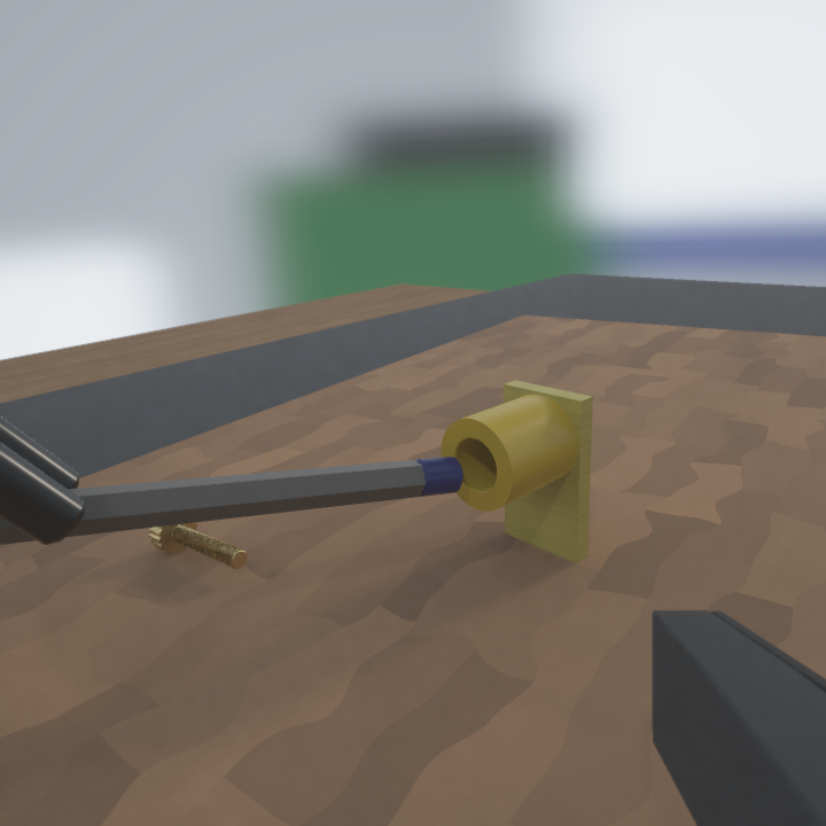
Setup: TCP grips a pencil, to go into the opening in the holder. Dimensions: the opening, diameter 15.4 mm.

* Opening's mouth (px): (475, 465)
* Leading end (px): (455, 474)
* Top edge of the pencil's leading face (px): (452, 460)
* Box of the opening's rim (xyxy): [455, 438, 495, 491]
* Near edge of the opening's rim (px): (492, 457)
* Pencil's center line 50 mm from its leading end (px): (280, 491)
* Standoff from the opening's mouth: 4.6 mm
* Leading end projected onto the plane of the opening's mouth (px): (466, 469)
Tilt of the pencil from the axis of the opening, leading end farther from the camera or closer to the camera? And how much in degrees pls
Closer, 8°
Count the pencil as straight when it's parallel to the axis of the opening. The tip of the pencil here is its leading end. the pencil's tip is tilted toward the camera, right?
yes
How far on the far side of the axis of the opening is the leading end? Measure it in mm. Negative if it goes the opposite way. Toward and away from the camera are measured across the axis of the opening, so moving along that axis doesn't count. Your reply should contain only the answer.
+3.9
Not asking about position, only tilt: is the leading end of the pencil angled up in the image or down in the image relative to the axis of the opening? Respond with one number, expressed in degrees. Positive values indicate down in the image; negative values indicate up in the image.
+15
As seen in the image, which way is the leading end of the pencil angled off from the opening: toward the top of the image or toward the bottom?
bottom
